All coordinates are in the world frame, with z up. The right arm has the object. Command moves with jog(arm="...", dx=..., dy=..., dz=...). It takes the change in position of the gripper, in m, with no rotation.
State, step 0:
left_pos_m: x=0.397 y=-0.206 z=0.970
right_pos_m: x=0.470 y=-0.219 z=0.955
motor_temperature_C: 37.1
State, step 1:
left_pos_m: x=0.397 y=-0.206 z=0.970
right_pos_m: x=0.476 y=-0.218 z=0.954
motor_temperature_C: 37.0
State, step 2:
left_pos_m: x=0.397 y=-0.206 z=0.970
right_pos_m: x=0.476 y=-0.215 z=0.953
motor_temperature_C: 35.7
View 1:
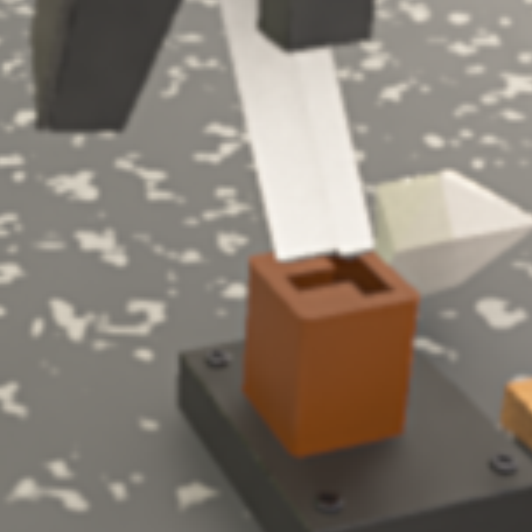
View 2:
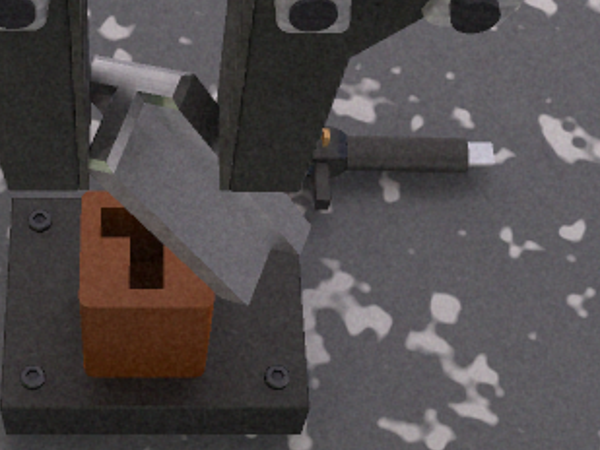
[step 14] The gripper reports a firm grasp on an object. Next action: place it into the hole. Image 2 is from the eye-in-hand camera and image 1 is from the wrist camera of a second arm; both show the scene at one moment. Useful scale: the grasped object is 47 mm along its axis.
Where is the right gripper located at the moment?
x=0.476 y=-0.215 z=0.953
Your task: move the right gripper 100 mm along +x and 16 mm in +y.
jog(arm="right", dx=0.100, dy=0.016, dz=0.000)
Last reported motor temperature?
35.7 C
